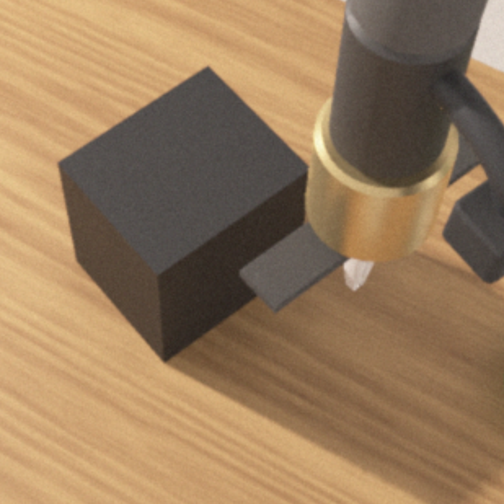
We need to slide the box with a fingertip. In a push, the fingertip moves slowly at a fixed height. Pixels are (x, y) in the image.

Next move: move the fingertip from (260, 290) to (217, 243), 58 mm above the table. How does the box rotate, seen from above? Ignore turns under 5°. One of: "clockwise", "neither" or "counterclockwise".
neither
